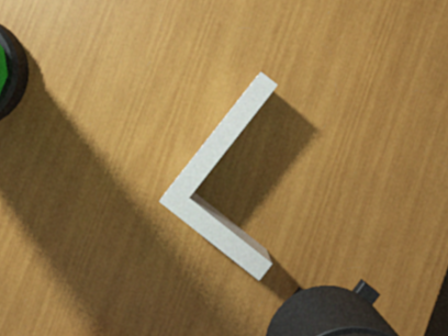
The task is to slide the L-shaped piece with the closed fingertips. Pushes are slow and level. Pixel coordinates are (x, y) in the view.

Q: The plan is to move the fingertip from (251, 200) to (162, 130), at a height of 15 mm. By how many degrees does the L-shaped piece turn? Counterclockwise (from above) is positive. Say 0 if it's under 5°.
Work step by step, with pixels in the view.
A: In the view, it goes mostly left.
The center of mass is at (220, 177).
The push's line passes through the center of mass.
Pushing left, through the center of mass, slides it with almost no turn.
Answer: 0
